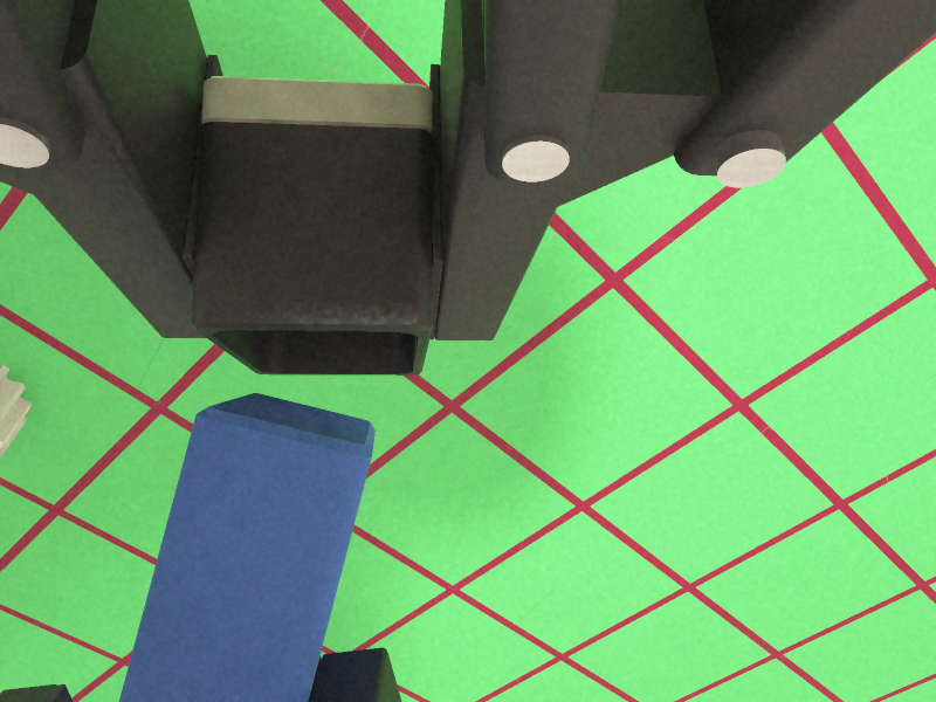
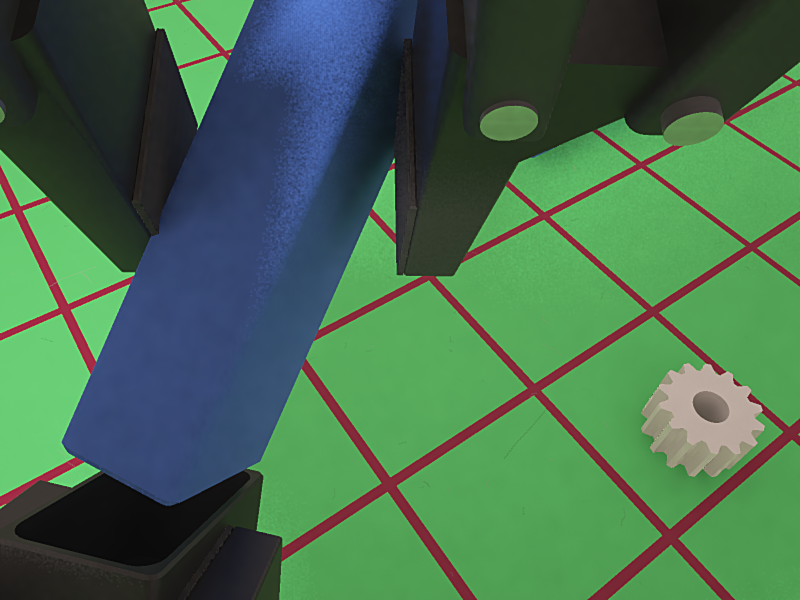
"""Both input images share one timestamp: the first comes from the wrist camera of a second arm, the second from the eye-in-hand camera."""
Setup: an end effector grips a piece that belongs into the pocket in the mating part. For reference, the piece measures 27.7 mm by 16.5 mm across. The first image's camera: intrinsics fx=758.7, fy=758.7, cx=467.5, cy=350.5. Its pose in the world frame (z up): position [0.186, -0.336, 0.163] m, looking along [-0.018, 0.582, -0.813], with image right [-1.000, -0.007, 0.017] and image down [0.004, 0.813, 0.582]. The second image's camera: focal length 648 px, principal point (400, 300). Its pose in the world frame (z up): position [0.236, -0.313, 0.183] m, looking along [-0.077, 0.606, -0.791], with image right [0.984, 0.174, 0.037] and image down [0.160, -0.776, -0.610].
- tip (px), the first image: (302, 415)
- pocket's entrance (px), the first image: (328, 356)
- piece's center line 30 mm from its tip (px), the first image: (230, 685)
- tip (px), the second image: (171, 457)
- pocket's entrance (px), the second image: (148, 498)
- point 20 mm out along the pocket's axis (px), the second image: (163, 357)
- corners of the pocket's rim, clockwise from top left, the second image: (1, 533), (145, 448), (256, 473), (152, 571)
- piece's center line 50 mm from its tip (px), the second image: (320, 118)
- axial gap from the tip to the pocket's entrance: 6.5 mm
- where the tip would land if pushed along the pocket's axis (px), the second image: (166, 502)
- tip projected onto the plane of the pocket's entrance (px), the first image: (303, 356)
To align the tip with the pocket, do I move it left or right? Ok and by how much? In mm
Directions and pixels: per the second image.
left, 2.4 mm
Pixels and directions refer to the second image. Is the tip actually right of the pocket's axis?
yes
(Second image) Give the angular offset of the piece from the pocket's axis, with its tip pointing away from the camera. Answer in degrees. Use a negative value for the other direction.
-1
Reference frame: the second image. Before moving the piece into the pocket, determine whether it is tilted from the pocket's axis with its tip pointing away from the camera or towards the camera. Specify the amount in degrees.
towards, 1°
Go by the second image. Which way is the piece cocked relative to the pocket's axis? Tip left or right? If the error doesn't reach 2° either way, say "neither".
left
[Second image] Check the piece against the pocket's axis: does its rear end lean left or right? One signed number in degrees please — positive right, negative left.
16
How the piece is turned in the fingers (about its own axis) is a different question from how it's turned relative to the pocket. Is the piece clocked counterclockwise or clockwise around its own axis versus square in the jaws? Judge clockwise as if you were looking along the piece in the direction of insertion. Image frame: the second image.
clockwise
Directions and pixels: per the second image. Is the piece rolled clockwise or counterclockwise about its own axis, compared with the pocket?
clockwise
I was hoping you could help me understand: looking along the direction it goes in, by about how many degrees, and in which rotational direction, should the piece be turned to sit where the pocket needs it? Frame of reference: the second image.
2° counterclockwise
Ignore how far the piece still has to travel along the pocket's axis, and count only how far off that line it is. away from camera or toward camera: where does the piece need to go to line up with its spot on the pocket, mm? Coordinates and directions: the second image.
away from camera, 1.2 mm
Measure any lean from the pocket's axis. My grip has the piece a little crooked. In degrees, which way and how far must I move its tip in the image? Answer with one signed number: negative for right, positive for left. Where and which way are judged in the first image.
13°
